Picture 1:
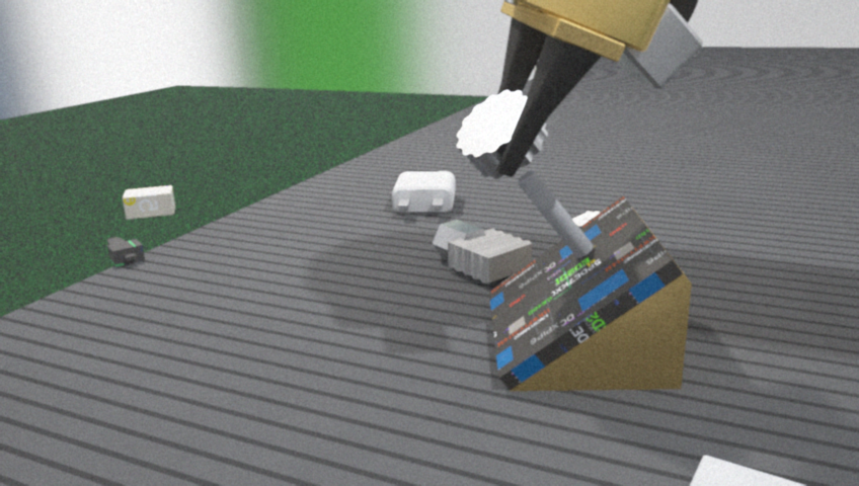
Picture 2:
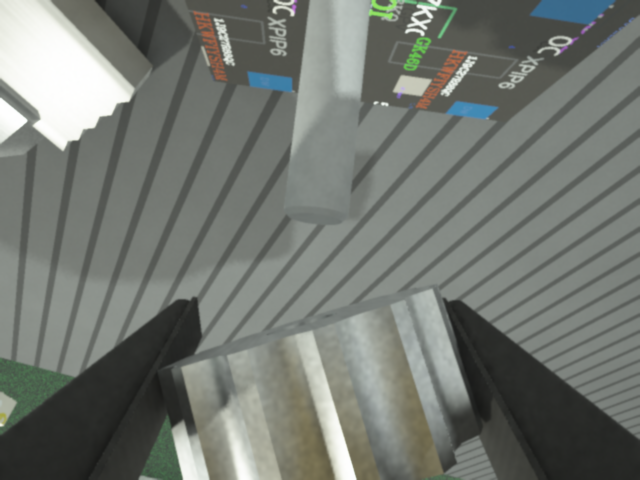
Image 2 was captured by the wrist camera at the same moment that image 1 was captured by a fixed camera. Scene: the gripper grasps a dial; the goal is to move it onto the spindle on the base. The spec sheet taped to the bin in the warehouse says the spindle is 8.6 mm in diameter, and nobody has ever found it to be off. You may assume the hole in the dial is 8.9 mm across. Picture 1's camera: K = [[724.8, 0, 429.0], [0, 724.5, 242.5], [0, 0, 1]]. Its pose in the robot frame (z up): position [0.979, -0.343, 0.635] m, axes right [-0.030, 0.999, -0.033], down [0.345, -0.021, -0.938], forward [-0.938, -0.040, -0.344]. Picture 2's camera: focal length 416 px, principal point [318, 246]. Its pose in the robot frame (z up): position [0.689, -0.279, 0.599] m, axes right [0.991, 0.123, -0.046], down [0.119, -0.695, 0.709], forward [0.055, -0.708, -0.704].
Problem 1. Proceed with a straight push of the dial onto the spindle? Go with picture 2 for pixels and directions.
Not yet. Tilt the dial's rear end 23 deg left, pivoting on its leading end. Shift the dial 3.0 mm away from the camera. Then push it straight on.
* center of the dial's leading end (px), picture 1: [510, 146]
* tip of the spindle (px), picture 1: [525, 176]
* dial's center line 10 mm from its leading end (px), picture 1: [497, 130]
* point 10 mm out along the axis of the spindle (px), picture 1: [510, 157]
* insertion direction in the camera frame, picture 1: [0.63, 0.73, 0.25]
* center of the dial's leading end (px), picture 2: [301, 323]
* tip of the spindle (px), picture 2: [315, 219]
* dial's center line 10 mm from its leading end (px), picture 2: [325, 406]
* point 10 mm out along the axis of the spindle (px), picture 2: [306, 295]
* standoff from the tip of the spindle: 13.5 mm
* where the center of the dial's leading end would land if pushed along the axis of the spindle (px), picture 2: [314, 214]
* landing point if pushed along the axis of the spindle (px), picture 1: [530, 171]
